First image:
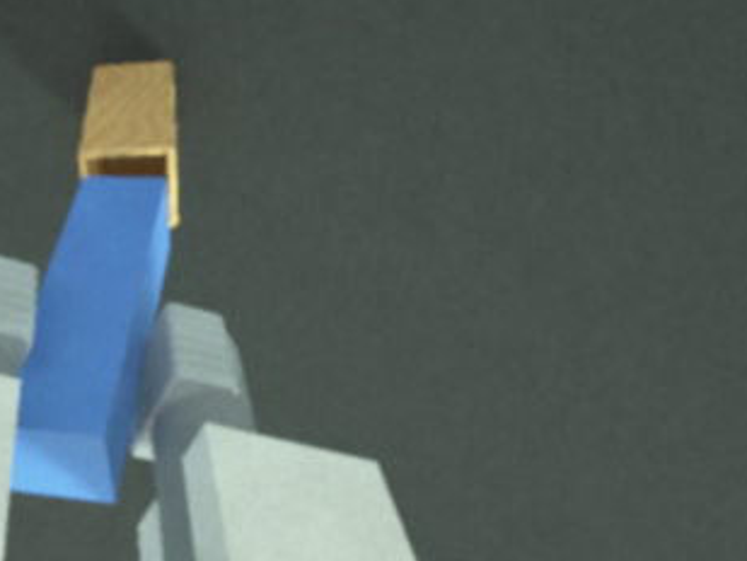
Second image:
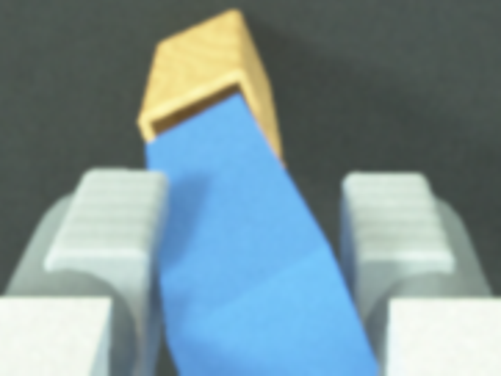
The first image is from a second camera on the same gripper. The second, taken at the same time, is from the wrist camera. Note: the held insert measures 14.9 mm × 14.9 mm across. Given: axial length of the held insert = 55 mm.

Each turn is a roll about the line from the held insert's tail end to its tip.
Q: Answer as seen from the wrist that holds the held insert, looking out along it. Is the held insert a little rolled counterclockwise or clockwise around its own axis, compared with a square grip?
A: counterclockwise
